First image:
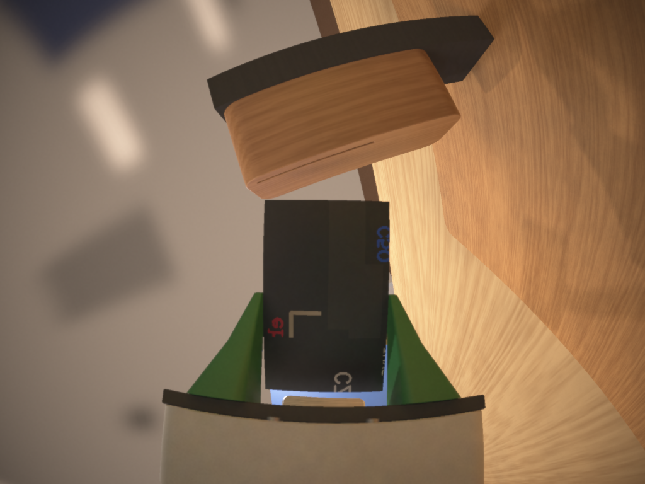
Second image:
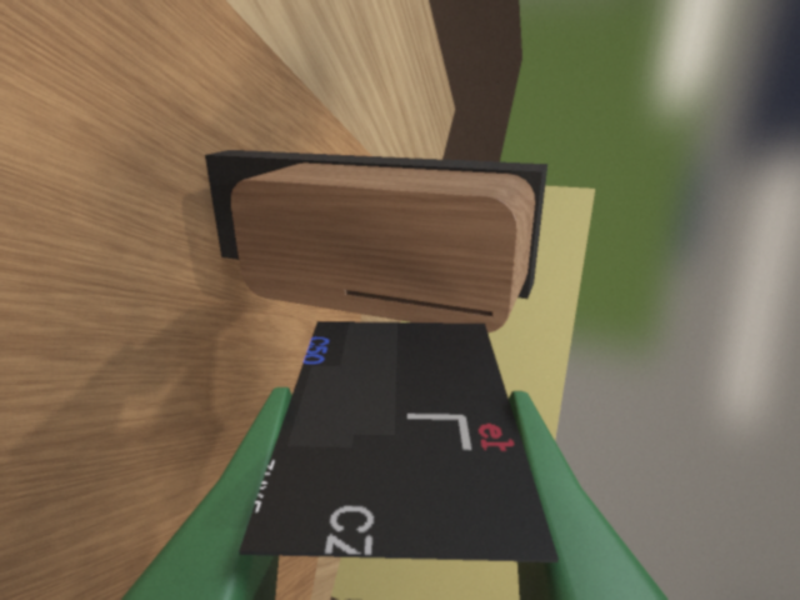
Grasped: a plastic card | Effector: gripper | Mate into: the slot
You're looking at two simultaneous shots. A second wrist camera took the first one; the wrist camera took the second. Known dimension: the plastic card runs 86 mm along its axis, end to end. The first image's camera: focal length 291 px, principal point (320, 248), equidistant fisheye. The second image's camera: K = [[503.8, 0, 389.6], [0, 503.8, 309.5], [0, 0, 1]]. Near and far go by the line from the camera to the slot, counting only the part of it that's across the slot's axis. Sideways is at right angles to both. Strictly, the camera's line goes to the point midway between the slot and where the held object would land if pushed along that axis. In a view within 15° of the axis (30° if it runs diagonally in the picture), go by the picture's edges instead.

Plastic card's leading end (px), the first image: (327, 200)
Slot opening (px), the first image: (316, 161)
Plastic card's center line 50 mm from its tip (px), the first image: (325, 317)
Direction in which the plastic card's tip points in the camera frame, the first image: [0.01, -1.00, 0.02]
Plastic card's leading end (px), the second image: (400, 323)
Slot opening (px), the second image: (414, 302)
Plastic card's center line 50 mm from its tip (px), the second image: (399, 421)
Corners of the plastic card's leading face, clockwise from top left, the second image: (321, 320), (480, 323), (480, 325), (321, 323)
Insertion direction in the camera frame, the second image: [0.37, -0.40, 0.84]
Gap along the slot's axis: 18 mm
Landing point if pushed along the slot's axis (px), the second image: (418, 302)
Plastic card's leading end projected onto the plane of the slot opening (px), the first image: (313, 162)
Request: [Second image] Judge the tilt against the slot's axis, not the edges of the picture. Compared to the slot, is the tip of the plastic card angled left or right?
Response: Left.
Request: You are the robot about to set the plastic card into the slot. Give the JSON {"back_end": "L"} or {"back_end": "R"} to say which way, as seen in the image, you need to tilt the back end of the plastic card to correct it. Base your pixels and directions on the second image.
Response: {"back_end": "L"}
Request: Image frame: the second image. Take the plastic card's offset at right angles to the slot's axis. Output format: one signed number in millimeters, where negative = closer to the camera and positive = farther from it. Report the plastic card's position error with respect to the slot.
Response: -1
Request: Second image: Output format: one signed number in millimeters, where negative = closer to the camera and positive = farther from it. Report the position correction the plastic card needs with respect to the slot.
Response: 1
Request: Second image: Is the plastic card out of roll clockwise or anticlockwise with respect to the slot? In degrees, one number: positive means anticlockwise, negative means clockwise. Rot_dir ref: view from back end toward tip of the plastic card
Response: -1.1
